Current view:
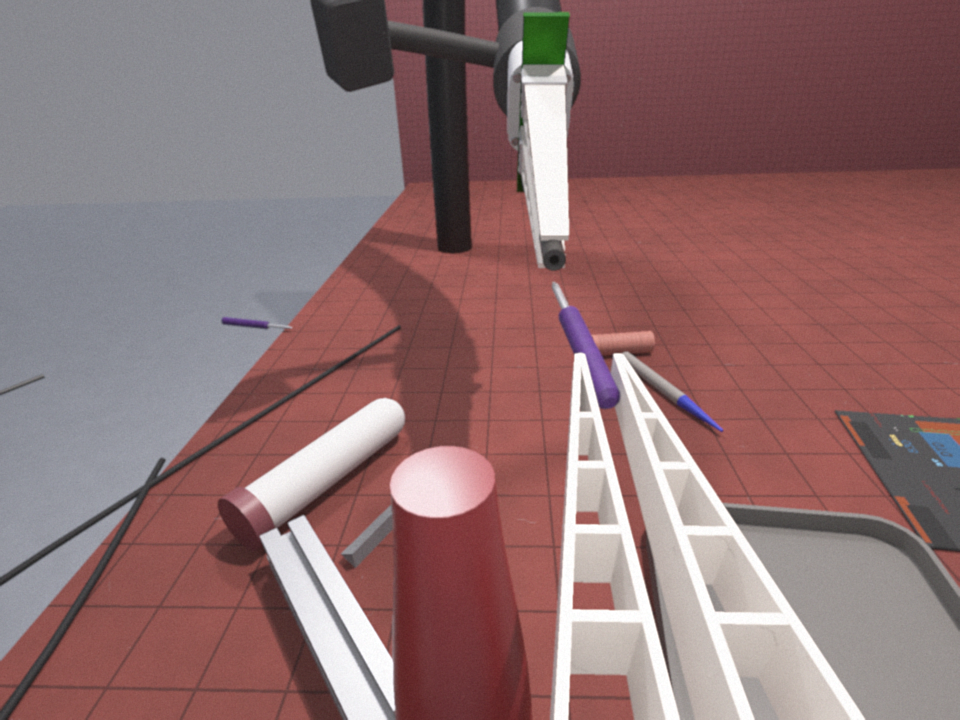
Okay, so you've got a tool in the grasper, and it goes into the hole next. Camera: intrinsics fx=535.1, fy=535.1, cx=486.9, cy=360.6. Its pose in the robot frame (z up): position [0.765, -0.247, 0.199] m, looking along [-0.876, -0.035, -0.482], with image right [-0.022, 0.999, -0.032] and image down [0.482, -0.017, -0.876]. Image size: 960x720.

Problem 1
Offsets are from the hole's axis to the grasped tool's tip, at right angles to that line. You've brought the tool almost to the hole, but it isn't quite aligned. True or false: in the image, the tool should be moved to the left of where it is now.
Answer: False

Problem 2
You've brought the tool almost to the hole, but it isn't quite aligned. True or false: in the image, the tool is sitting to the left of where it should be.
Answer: True

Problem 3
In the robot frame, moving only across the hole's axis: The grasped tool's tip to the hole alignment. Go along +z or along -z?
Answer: +z

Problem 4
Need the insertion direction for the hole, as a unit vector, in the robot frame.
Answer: [-1.00, 0.00, 0.10]

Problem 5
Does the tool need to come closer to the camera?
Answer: Yes.

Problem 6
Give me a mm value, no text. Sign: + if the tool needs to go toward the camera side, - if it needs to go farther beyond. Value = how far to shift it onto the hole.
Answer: 7

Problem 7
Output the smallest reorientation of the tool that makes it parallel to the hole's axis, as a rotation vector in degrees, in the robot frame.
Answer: [-1, 0, -7]

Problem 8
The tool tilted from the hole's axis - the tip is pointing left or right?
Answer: Left

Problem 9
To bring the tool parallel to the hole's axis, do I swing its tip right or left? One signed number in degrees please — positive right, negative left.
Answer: 7
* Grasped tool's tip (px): (553, 282)
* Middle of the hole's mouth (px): (554, 260)
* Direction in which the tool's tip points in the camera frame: [-0.10, -0.56, 0.82]
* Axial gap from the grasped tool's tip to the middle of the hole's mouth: 2 mm
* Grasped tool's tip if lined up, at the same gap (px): (555, 263)
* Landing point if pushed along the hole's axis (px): (552, 279)
